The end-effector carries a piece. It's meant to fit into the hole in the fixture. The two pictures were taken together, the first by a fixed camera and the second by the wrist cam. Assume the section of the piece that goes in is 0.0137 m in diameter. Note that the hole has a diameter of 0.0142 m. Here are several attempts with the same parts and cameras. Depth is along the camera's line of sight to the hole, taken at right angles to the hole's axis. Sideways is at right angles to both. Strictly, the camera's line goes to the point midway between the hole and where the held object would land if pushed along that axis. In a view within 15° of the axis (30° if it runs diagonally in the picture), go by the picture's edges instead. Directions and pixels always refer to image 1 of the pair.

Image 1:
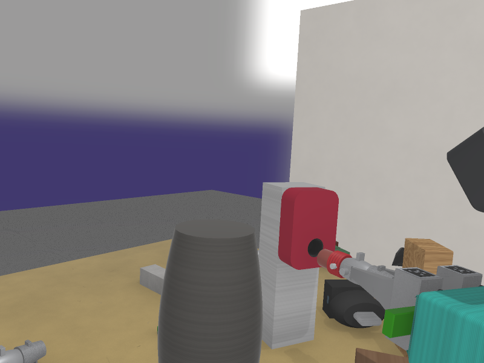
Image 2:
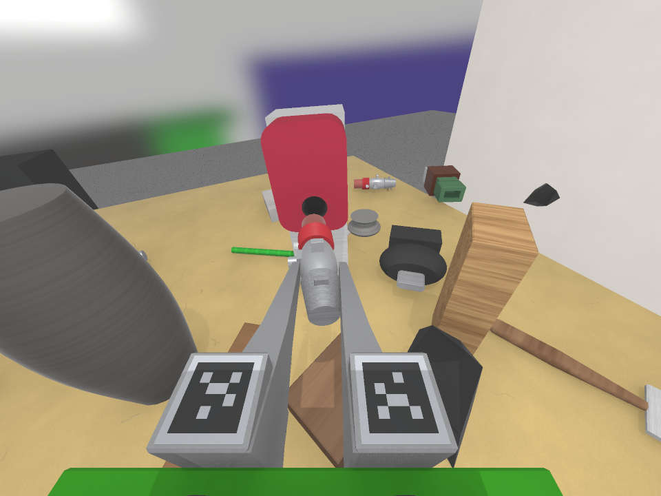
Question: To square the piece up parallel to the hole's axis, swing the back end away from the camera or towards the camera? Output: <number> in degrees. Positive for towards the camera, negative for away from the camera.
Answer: 6.2
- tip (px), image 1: (323, 257)

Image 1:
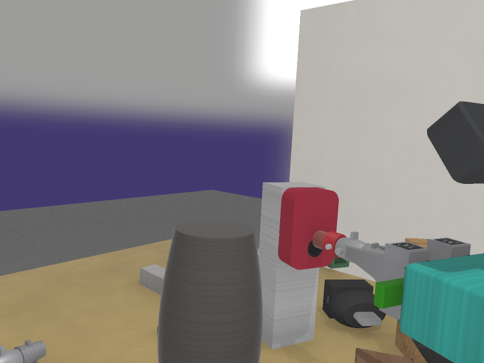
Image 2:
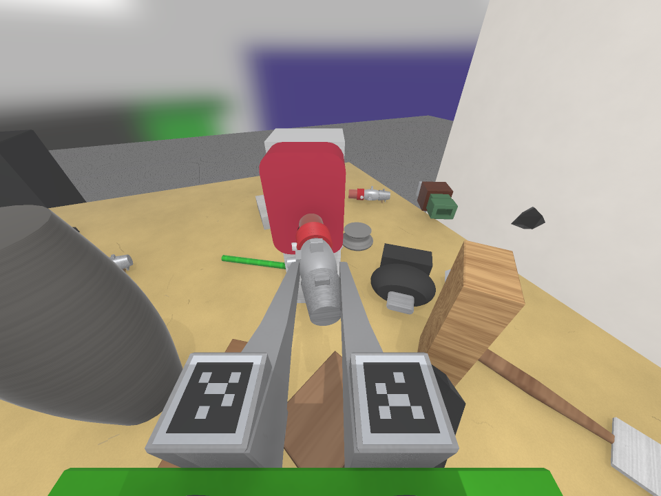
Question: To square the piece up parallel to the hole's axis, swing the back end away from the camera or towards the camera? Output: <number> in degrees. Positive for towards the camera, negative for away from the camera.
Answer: 8.0
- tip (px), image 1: (318, 238)

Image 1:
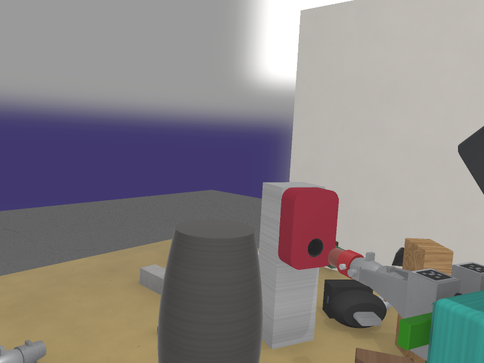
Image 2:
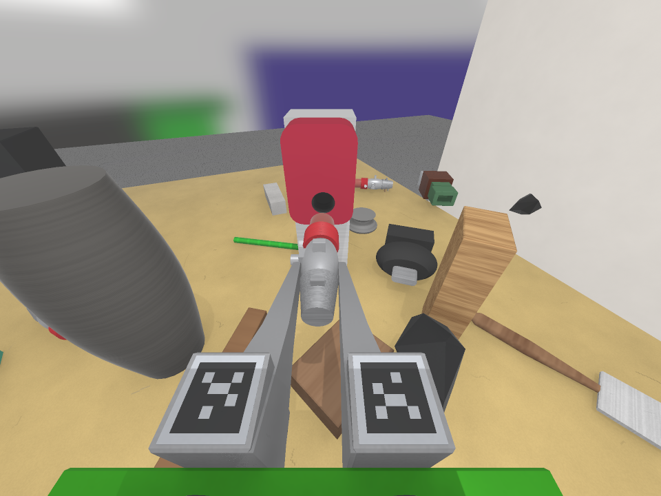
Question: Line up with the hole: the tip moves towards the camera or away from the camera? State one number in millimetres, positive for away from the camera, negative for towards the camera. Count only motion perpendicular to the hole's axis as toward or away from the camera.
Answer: 0.0
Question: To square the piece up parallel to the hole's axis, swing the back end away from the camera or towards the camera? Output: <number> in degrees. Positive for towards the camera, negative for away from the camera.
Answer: 0.0
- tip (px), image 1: (334, 256)
